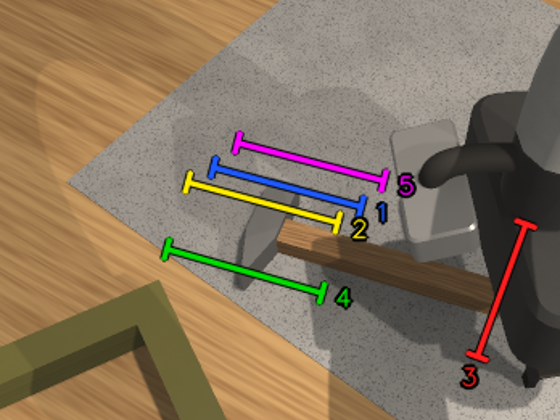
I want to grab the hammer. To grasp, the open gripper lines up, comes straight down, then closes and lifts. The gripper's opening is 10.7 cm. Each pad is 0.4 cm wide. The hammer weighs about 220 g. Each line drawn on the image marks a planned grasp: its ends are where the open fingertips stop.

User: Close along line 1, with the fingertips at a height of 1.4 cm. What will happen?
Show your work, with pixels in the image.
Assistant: Open fingertips: (213, 167) and (361, 206)
Way in: clear.
The fingers overlap it by 0.6 cm from their tips.
Width at the pads: 1.9 cm
Once gripped, the pads press on it head-on.
Weight: about 220 g
Center of mass: (282, 230), 3.3 cm horizontally from the middle of where it's gripped
The pads can hold that.
Answer: It's held firmly, and lifts cleanly.
